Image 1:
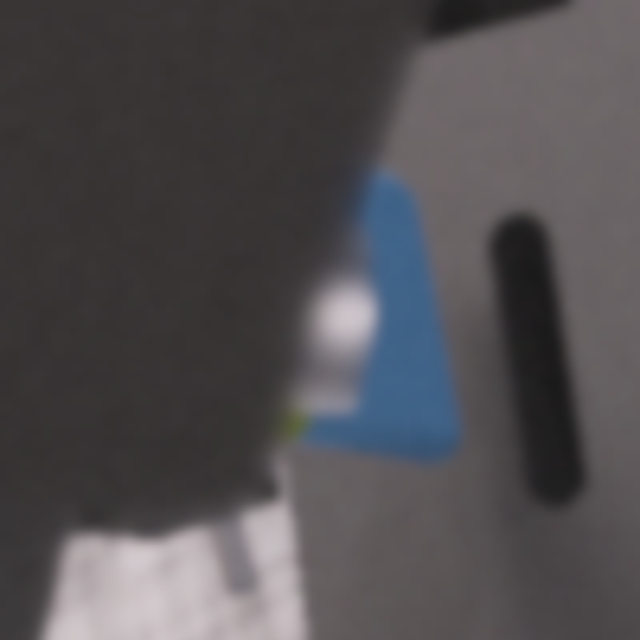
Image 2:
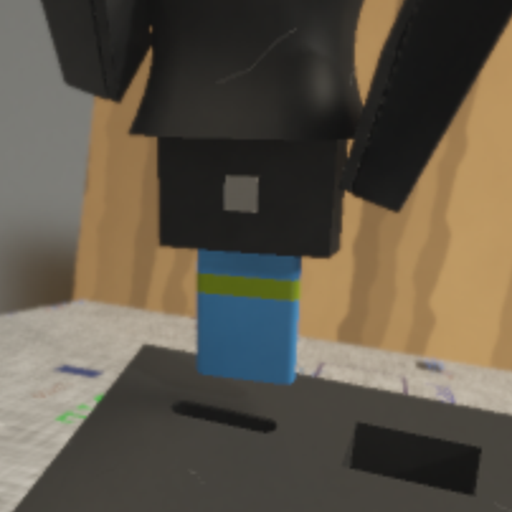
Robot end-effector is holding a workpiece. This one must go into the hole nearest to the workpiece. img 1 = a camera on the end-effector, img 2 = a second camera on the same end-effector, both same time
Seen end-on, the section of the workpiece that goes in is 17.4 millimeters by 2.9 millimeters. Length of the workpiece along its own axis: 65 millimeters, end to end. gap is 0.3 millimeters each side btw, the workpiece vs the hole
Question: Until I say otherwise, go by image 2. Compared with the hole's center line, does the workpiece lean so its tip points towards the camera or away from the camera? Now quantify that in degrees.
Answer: towards, 16°
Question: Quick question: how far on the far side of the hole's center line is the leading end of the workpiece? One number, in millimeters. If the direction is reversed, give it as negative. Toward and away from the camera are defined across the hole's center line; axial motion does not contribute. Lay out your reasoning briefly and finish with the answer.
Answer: Image 2: tip at (244,377), hole at (223,416)
Image 1: tip at (420,321), hole at (537,358)
Let g be the gap along the axis, d the offset away from image 2's camera, and s the offset to the right in image 2
s ≈ 3.4 mm
In image 2 it looks 6.7 mm out along the axis: 0.8 g + 0.6 d - 0.01 s = 6.7
In image 1 it looks 2.6 mm across the axis (down is positive): 0.92 d - 0.38 s = 2.6
Solving: g = 5.2 mm, d = 4.2 mm
=> +4.2
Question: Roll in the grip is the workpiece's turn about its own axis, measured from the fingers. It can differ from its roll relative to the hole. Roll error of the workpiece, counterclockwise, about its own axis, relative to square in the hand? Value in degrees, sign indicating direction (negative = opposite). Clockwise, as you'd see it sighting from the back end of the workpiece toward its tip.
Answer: -5
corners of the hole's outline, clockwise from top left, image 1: (487,227), (542,213), (587,496), (531,507)
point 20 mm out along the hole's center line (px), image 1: (411,256)
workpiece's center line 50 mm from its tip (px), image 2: (254,57)
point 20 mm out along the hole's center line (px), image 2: (225,313)
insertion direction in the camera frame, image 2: [0.01, 0.80, 0.60]
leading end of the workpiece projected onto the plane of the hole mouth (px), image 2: (243,401)
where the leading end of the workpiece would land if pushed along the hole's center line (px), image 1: (452,345)
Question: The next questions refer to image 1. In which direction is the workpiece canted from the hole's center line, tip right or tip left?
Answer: right
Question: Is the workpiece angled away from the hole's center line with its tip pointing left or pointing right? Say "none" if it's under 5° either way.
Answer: right
